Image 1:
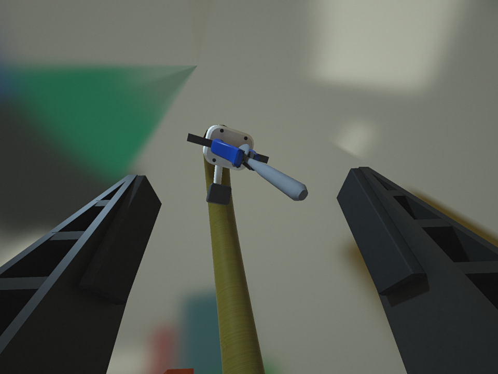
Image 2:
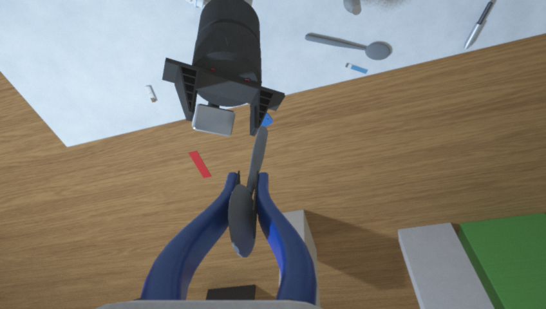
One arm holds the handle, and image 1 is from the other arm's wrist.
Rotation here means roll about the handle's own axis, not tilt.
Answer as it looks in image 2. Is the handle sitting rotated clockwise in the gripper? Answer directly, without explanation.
No
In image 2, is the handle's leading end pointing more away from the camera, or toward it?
Away
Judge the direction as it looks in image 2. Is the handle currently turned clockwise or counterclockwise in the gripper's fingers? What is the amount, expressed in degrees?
Counterclockwise, 18 deg
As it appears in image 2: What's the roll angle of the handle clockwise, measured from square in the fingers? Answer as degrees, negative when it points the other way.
-18
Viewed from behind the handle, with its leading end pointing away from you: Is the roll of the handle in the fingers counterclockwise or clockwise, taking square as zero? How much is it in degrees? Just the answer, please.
Counterclockwise, 18 deg
